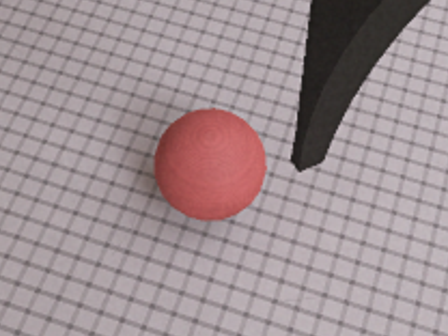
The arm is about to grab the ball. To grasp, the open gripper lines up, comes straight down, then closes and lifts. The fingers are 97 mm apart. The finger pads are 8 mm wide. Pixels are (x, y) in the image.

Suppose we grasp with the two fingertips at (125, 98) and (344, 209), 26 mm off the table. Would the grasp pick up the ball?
Yes.
